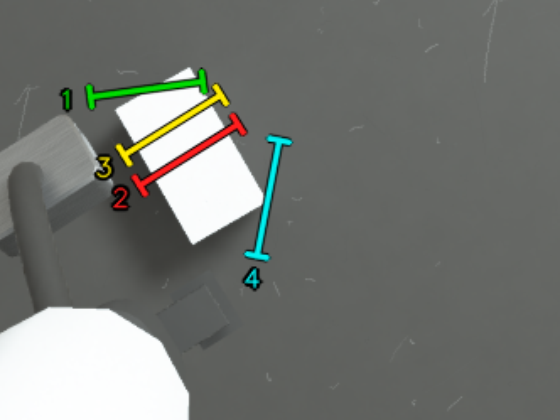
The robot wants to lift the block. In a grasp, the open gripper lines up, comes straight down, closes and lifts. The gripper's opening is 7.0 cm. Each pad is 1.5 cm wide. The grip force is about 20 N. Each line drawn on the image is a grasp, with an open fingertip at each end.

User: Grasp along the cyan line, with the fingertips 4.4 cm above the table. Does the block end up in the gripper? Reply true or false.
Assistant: false
